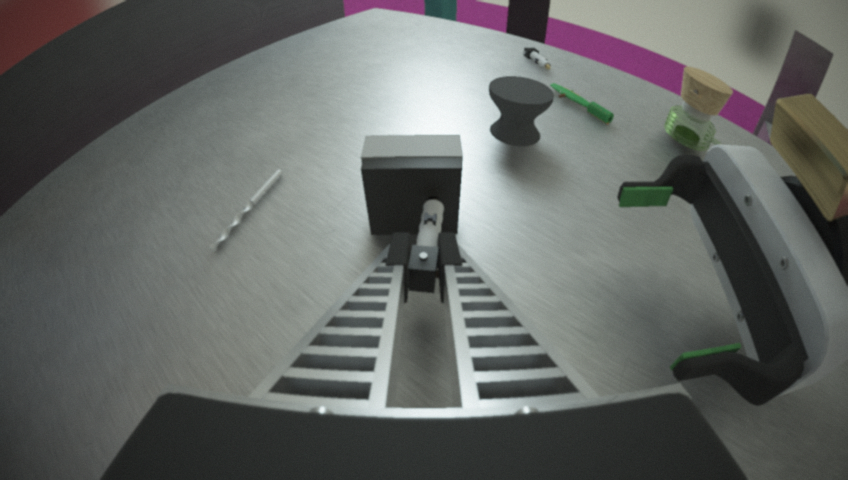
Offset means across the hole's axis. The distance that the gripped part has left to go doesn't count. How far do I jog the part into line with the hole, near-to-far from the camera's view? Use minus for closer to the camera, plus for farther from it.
+1.1 mm
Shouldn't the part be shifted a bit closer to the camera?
No
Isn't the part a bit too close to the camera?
Yes
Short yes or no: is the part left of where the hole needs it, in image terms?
No
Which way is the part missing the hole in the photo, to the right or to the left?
It's missing it to the right.
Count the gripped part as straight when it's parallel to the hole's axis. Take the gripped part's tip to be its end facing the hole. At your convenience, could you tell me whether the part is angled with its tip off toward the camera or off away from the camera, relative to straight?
Away
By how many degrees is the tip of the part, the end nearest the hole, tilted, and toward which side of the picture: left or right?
7° to the right
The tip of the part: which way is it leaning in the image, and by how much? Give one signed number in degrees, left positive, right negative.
-7°
